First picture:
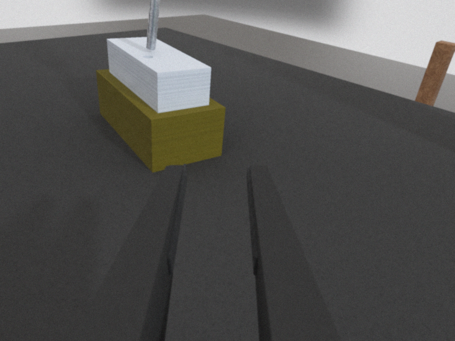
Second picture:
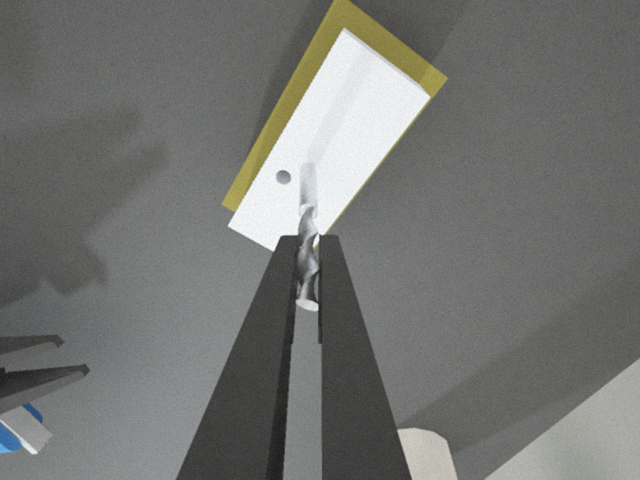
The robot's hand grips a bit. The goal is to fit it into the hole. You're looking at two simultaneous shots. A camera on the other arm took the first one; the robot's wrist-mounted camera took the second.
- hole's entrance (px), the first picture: [148, 56]
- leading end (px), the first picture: [150, 49]
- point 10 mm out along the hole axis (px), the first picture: [147, 41]
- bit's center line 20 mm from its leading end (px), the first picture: [153, 18]
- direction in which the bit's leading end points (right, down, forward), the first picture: [-0.18, 0.87, 0.45]
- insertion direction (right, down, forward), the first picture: [-0.08, 0.85, 0.51]
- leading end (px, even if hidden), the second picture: [308, 168]
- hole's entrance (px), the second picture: [283, 177]
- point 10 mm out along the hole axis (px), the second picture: [279, 187]
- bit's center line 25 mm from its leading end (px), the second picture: [308, 201]
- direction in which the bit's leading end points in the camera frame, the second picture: [-0.03, -0.59, 0.81]
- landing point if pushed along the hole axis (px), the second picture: [308, 166]
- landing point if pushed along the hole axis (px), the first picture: [150, 52]
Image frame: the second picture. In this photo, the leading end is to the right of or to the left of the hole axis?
right
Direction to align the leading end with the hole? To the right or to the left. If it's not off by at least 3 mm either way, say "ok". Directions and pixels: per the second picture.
left
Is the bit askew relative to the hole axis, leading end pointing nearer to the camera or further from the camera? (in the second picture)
nearer
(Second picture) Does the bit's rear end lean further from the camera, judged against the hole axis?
yes
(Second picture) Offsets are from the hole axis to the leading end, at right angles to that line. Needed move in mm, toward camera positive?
-8 mm
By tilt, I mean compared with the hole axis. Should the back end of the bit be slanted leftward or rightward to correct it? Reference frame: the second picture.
It should be slanted leftward.
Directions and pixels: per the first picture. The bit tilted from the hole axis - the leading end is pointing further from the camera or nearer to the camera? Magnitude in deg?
2.6 deg nearer
